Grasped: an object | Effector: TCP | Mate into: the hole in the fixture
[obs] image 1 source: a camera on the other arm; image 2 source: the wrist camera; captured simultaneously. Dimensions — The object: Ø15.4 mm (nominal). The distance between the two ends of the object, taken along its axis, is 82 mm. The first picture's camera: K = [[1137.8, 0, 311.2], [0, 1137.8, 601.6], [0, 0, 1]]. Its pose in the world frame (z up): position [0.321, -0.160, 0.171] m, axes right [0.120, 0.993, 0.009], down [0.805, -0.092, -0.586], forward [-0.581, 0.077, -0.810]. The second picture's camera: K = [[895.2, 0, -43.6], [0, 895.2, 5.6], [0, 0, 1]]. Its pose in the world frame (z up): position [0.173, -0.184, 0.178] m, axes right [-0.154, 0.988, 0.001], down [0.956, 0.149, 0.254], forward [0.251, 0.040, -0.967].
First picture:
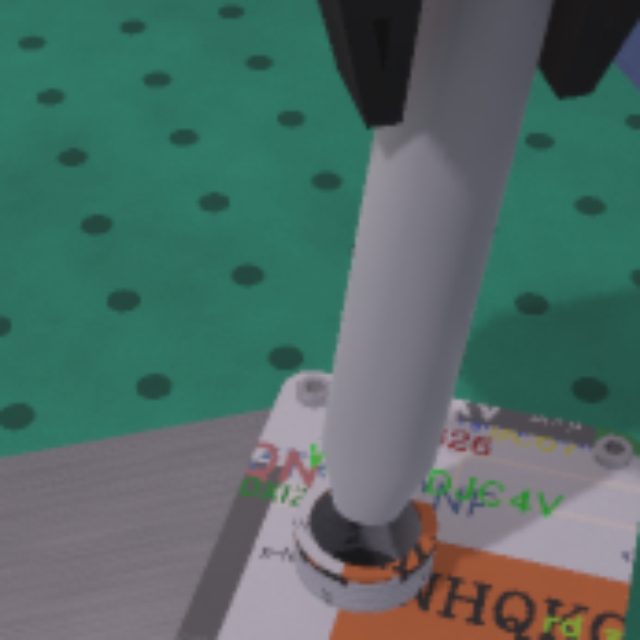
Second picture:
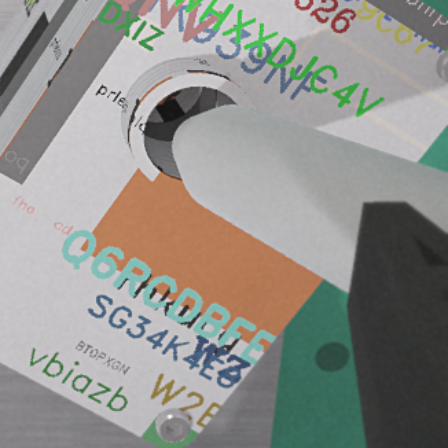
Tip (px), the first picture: (366, 505)
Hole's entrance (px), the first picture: (365, 522)
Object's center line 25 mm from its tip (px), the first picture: (402, 339)
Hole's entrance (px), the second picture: (194, 134)
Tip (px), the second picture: (200, 144)
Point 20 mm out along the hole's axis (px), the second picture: (233, 193)
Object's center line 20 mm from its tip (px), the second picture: (271, 177)
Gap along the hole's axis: 3.7 mm
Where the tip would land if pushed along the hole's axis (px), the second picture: (193, 135)
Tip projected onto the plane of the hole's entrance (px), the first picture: (365, 522)

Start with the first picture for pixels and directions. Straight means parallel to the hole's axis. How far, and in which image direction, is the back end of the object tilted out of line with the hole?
7° to the right

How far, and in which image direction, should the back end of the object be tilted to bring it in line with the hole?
7° to the left

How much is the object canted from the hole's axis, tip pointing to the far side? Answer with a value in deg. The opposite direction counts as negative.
-14

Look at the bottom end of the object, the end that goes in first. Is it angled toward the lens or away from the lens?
toward
